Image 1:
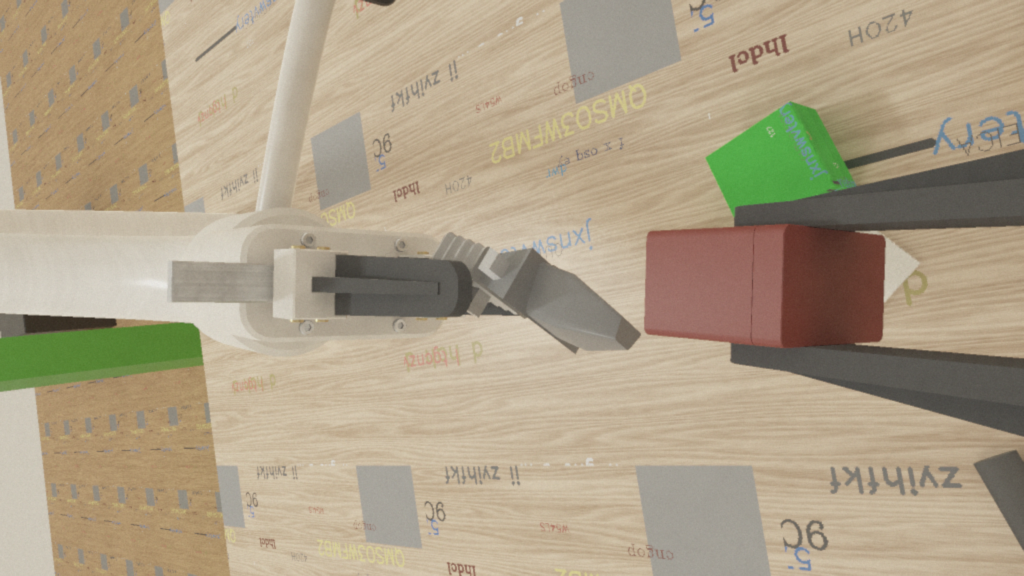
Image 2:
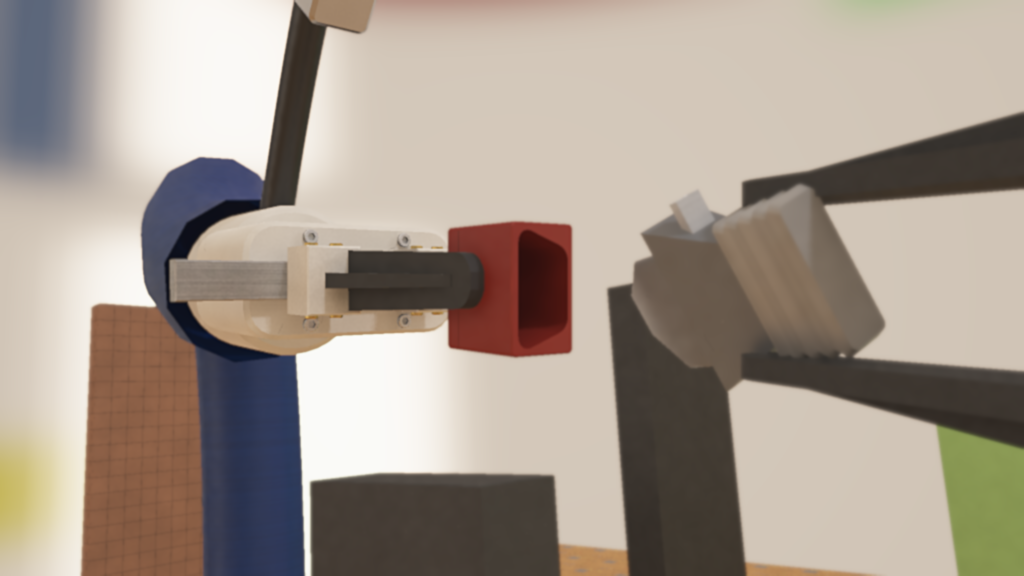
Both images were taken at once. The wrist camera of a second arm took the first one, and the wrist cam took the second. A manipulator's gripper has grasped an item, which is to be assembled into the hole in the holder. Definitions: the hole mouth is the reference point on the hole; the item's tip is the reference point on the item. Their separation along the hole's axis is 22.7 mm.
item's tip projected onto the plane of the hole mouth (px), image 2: (580, 307)
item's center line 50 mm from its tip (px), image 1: (474, 270)
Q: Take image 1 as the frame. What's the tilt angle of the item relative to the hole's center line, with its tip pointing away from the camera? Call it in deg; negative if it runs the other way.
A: 10
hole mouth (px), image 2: (543, 289)
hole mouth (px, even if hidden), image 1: (699, 284)
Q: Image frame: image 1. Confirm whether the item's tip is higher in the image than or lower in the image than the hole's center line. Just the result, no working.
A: lower
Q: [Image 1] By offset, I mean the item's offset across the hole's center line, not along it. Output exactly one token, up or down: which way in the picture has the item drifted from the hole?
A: down
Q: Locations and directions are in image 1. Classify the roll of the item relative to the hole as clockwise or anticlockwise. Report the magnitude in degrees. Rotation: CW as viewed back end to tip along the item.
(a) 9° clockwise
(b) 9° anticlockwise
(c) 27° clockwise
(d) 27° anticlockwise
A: d
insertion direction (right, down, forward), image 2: [-0.60, -0.01, 0.80]
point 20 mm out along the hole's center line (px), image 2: (603, 290)
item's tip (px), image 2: (650, 309)
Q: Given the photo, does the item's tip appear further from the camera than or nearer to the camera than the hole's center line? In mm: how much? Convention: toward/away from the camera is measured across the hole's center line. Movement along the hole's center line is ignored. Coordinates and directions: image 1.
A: further, 5.0 mm
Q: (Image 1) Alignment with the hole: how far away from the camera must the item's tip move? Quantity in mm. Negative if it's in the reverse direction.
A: -5.0
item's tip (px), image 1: (626, 335)
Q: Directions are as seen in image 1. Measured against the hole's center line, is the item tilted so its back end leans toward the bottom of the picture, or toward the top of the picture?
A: up
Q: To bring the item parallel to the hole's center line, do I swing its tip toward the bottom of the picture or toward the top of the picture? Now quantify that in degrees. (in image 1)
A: up, 15°
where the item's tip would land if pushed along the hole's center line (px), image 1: (712, 343)
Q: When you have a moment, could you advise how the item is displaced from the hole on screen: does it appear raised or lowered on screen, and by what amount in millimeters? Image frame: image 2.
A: Lowered, 4.0 mm
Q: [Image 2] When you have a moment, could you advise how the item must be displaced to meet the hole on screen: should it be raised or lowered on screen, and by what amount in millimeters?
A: Raised, 4.0 mm
